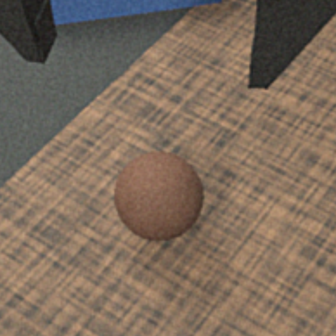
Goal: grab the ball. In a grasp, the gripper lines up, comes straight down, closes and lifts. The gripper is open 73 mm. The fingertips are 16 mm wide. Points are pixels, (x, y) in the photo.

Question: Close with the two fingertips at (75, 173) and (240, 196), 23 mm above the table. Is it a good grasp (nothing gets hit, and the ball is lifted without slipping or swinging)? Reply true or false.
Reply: true
